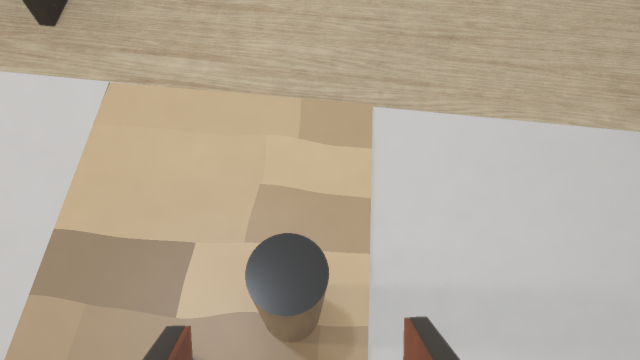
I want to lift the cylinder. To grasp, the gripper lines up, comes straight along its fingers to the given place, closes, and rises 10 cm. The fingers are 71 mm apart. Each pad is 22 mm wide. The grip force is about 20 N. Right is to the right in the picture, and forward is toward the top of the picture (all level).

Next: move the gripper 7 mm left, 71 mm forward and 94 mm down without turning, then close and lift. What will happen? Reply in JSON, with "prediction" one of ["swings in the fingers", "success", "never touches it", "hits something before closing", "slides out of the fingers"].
{"prediction": "success"}
